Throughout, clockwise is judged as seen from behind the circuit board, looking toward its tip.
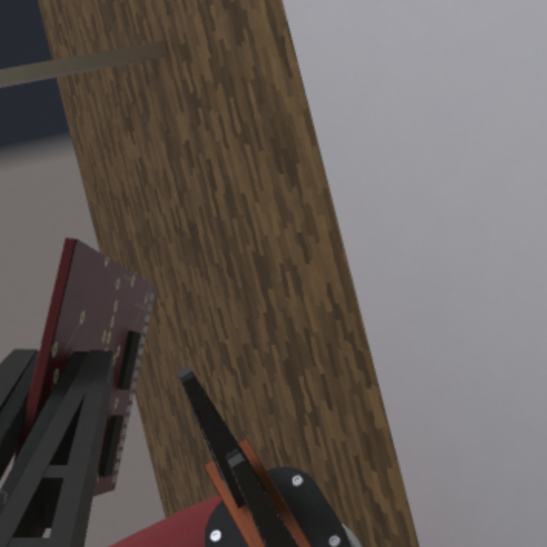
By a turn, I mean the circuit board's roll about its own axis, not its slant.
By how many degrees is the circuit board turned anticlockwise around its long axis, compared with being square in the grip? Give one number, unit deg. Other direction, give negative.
-6
